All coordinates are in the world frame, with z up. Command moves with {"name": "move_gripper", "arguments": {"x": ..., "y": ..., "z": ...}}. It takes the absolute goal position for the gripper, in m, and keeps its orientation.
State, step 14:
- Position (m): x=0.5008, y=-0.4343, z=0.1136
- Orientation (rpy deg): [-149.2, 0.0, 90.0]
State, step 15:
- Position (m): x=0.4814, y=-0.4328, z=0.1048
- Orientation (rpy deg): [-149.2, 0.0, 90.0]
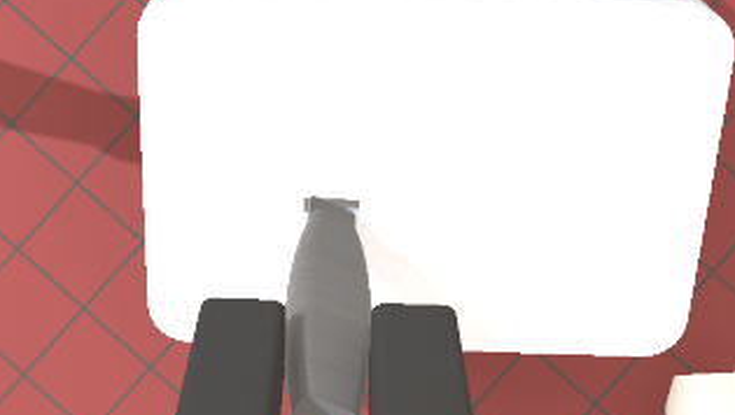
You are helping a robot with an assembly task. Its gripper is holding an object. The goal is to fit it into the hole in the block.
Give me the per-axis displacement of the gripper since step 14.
x=-0.0194, y=0.0015, z=-0.0088
